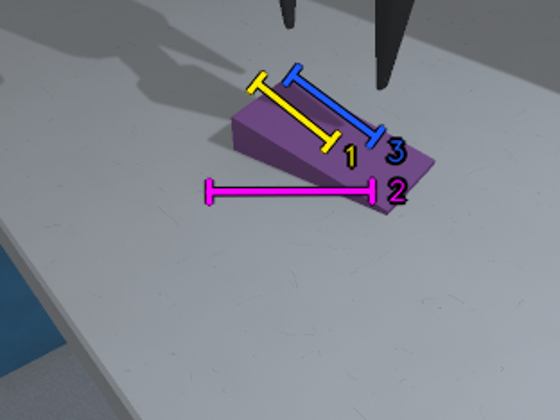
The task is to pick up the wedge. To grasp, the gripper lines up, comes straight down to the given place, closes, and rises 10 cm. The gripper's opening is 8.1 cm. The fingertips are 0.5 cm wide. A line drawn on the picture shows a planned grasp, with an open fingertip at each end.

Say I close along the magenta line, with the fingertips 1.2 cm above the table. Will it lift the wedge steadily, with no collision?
No
